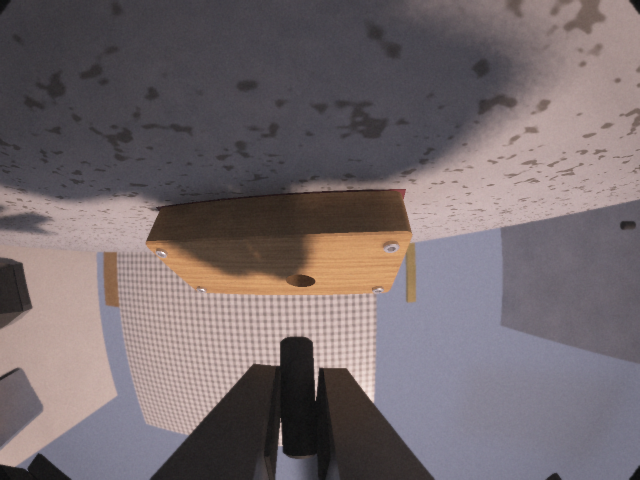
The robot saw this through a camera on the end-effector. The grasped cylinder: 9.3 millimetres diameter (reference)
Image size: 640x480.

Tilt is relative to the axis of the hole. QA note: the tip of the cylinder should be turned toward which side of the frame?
Right
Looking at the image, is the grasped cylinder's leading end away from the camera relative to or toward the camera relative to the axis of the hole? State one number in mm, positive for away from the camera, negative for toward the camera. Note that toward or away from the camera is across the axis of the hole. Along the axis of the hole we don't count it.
-7.8
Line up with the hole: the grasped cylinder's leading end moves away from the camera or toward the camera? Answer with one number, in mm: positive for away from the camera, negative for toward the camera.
7.8
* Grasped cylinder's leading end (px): (296, 338)
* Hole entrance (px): (300, 281)
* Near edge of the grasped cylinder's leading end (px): (296, 336)
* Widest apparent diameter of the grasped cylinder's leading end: 24 px
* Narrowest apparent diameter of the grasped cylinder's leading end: 4 px
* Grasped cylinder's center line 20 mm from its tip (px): (298, 408)
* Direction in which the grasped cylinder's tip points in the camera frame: [-0.05, -0.83, 0.56]
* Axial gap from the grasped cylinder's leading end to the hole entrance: 21.8 mm
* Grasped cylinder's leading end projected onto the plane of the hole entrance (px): (300, 270)
